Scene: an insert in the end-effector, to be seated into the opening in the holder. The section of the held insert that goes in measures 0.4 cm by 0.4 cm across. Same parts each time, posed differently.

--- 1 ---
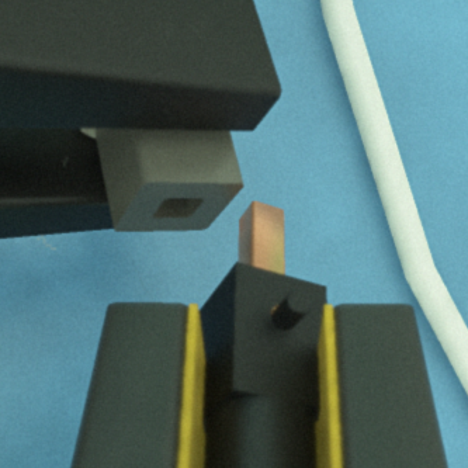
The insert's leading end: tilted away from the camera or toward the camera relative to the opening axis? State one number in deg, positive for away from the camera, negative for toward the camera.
16.7
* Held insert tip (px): (261, 214)
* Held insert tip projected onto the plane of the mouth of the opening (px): (259, 206)

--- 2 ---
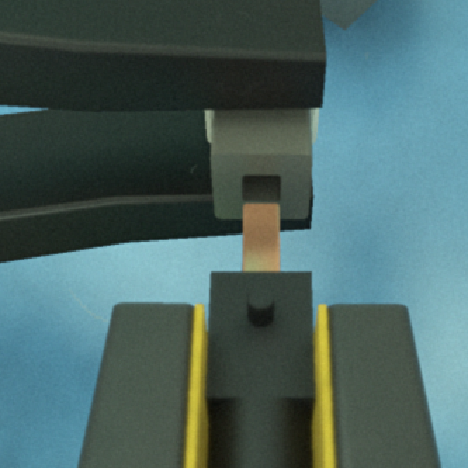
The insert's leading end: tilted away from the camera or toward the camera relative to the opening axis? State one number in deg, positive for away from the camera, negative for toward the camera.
0.0
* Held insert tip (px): (261, 214)
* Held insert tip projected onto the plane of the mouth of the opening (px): (261, 188)

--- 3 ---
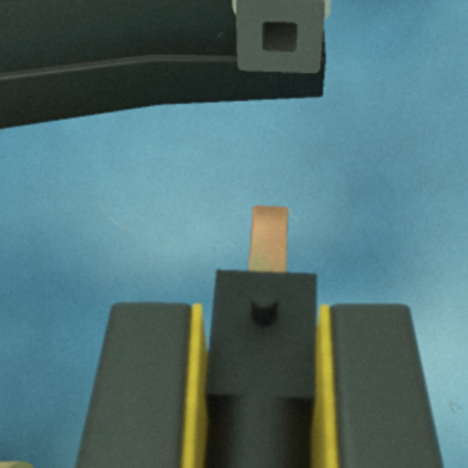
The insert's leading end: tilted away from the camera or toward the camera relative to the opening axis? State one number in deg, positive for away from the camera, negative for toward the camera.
0.0
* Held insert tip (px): (270, 217)
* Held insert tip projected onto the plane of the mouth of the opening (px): (278, 52)

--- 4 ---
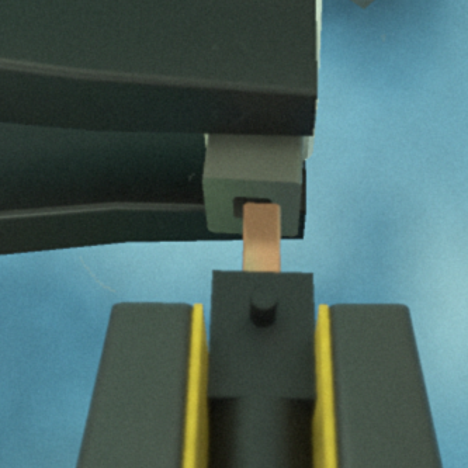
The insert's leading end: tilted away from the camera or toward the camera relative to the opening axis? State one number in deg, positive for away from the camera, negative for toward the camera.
5.1
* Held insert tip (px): (261, 214)
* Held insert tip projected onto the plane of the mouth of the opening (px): (263, 190)

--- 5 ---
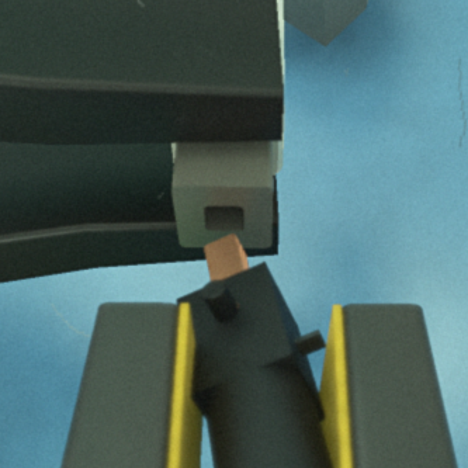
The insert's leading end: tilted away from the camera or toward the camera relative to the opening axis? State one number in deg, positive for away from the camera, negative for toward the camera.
18.1
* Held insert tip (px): (225, 251)
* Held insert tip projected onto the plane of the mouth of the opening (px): (226, 233)

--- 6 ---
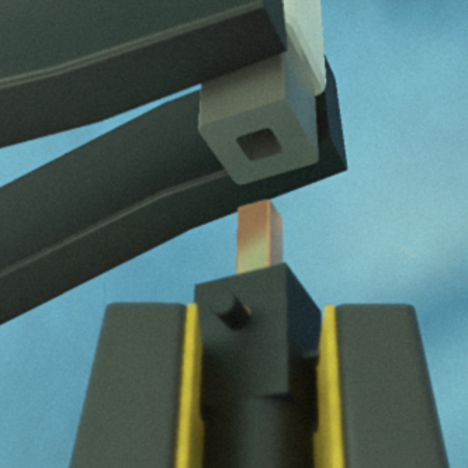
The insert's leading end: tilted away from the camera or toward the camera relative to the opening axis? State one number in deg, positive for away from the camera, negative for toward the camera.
0.0
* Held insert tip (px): (260, 212)
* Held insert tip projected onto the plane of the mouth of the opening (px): (260, 144)

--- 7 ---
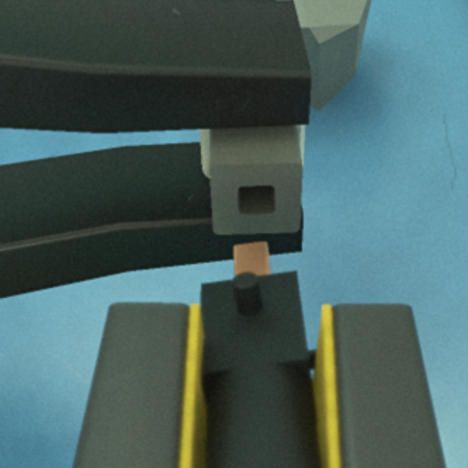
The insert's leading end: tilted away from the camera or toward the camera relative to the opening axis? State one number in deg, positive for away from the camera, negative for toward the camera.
10.7
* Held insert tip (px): (252, 256)
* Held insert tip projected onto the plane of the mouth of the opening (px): (249, 209)

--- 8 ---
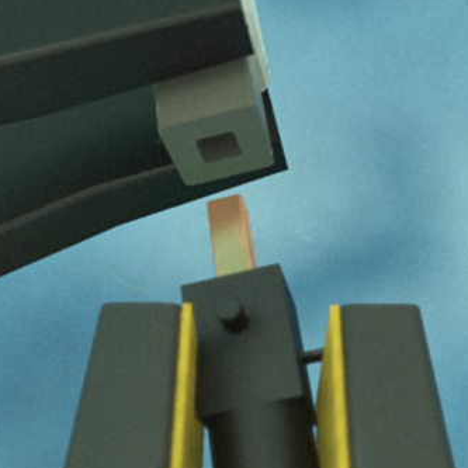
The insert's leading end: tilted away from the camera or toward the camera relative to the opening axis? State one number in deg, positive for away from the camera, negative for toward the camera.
-0.1
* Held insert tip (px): (227, 206)
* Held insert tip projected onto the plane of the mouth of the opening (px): (218, 146)
